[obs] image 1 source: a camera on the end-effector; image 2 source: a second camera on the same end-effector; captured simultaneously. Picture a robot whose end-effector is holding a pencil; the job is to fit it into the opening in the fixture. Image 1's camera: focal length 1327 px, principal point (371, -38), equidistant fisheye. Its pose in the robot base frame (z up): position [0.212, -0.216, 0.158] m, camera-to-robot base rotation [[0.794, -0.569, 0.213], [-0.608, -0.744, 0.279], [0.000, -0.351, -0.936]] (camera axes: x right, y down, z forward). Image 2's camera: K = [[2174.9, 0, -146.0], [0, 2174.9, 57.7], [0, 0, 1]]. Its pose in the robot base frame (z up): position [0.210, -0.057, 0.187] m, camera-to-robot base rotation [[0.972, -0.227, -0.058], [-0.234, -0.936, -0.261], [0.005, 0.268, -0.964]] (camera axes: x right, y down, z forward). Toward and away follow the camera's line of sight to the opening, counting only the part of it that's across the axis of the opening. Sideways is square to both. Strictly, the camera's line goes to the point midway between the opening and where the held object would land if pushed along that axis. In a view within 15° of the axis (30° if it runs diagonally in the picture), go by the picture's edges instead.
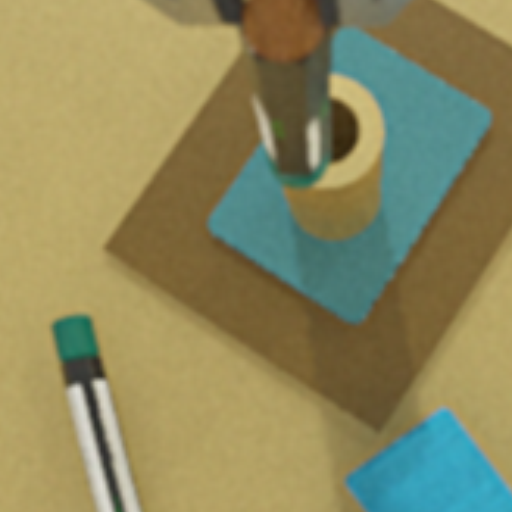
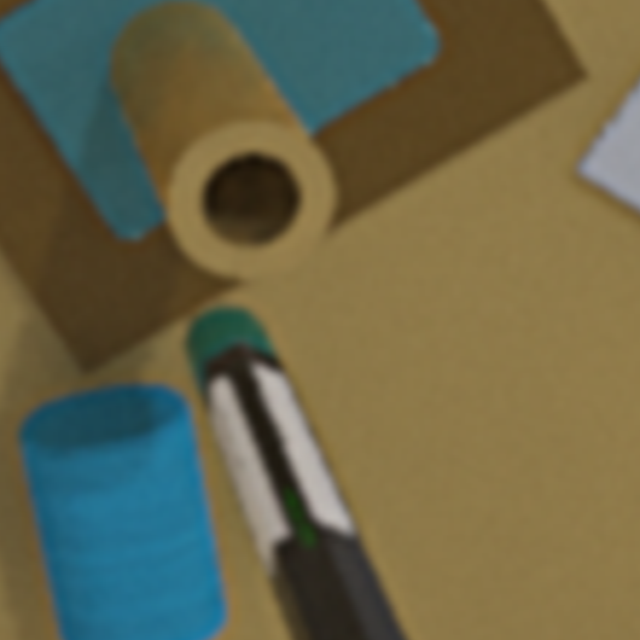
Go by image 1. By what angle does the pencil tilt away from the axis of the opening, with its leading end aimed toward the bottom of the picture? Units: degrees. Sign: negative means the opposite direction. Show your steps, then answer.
Leading end at (299, 159)
50 mm back along its center line: (291, 96)
If it were straight, that would be at (279, 81)
The difference has a component of 14.6 px toward the bottom of the picture
At about 7.26 px/mm, that's 14.6 / 7.26 = 2.0 mm
Its back end leans asin(2.0 / 50) = 2° that way, so its leading end points toward the top of the picture
Final answer: -2
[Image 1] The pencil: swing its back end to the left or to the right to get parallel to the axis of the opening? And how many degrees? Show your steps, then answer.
Leading end at (299, 159)
50 mm back along its center line: (291, 96)
If it were straight, that would be at (279, 81)
The difference has a component of 12.6 px to the right
At about 7.51 px/mm, that's 12.6 / 7.51 = 1.7 mm
Its back end leans asin(1.7 / 50) = 2° that way, so its leading end points to the left
Final answer: 2 degrees left
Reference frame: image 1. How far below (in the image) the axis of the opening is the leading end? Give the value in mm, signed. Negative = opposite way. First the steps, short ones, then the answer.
Leading end at (299, 159), opening at (324, 130)
Gap along the axis ≈ 26.3 mm
Pushed straight in, it lands at (306, 188)
Its miss has a component of 58.3 px toward the bottom of the picture
Scale that way ≈ 5.15 px/mm
Offset = 58.3 / 5.15 = 11.3 mm
Final answer: 11.3
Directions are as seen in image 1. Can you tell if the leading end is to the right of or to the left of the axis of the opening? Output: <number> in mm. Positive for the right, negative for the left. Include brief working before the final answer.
Leading end at (299, 159), opening at (324, 130)
Gap along the axis ≈ 26.3 mm
Pushed straight in, it lands at (306, 188)
Its miss has a component of 17.6 px to the left
Scale that way ≈ 5.28 px/mm
Offset = 17.6 / 5.28 = 3.3 mm
Final answer: -3.3
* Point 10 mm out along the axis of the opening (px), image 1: (322, 118)
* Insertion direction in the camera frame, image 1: [0.00, 0.35, 0.94]
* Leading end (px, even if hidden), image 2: (224, 339)
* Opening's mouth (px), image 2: (251, 200)
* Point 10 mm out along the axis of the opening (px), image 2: (264, 225)
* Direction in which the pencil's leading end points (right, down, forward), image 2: [-0.02, -0.32, 0.95]
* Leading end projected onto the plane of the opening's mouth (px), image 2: (191, 263)
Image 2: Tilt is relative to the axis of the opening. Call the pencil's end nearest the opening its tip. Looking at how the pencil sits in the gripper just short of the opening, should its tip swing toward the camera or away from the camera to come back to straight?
Its tip should swing 3° away from the camera.
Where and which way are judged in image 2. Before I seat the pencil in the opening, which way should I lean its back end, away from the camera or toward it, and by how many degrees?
Toward the camera, by 3 degrees.
